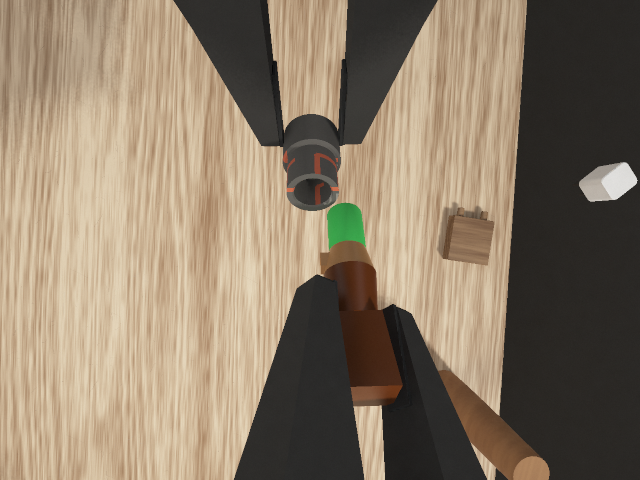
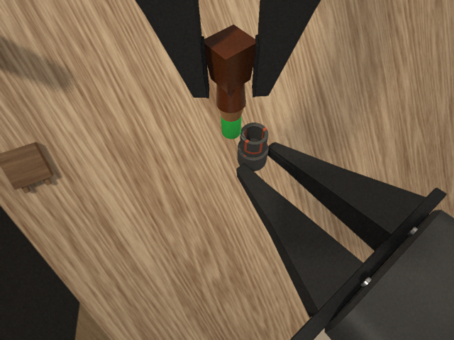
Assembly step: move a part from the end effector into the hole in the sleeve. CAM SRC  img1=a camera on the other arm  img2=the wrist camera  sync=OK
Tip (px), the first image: [344, 214]
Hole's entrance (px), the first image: [312, 193]
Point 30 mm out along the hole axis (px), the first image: [314, 277]
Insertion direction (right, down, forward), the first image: [-0.03, -0.79, 0.61]
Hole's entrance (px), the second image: [254, 133]
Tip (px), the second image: [231, 131]
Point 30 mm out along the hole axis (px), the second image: [258, 93]
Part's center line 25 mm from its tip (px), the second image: [230, 99]
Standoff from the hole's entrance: 1.0 mm
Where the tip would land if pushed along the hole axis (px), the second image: [231, 132]
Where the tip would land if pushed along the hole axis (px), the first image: [343, 211]
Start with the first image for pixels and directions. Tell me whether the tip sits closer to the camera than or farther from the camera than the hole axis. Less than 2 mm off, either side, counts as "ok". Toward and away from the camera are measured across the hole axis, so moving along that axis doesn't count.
Farther
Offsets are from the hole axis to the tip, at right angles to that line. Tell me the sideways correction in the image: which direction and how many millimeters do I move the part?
Left, 9.3 mm
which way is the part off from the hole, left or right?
right
